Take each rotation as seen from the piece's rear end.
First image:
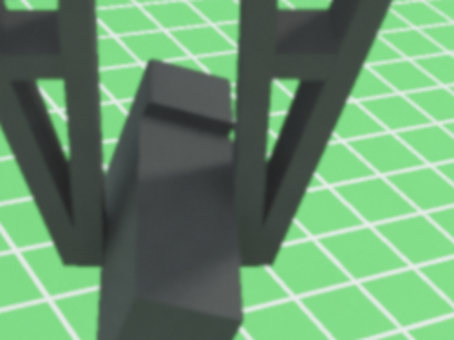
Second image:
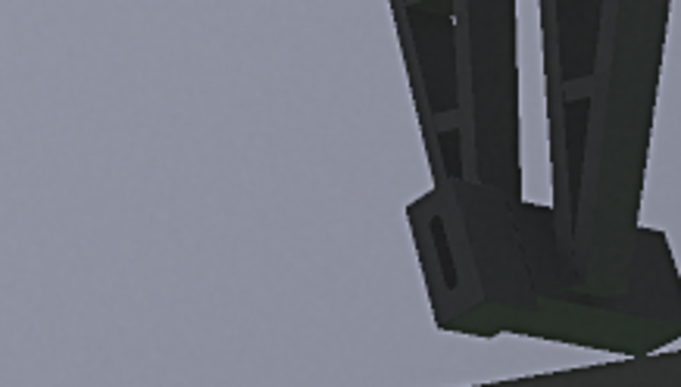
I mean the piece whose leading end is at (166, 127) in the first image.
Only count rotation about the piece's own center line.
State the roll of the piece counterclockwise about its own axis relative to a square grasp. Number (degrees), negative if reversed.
-18
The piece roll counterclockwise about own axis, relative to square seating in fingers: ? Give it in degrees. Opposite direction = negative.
-18
